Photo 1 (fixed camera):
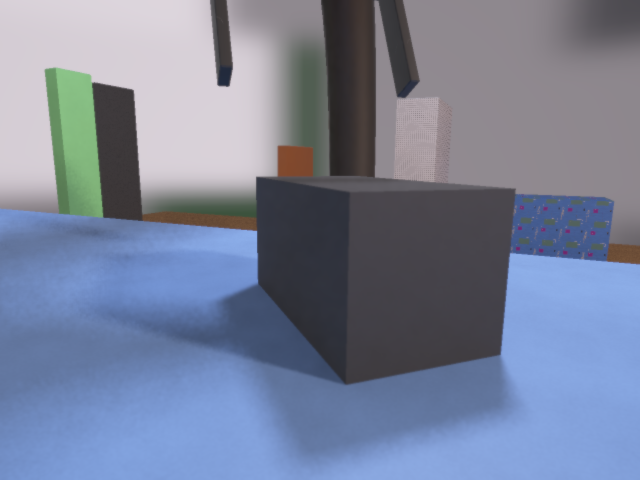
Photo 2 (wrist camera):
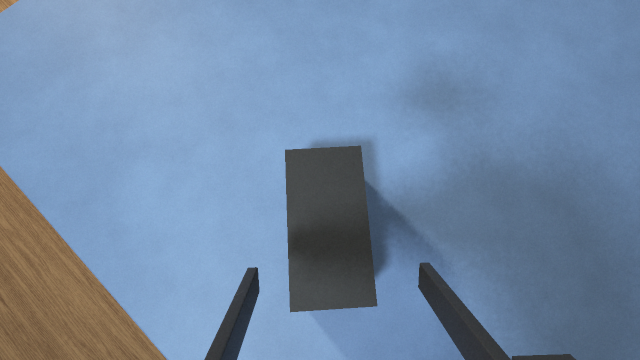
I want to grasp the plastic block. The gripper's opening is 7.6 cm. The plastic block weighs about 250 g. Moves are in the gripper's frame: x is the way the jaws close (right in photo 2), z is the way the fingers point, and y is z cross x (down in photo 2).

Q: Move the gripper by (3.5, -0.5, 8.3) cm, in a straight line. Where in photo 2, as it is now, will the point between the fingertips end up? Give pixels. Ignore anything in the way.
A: (375, 211)

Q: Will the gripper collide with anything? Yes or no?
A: Yes

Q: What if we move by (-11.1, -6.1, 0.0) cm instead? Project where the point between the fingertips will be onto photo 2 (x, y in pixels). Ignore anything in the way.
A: (78, 153)

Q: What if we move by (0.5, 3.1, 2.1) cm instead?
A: (344, 306)

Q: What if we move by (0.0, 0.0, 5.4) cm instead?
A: (331, 233)

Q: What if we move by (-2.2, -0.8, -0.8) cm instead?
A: (290, 272)
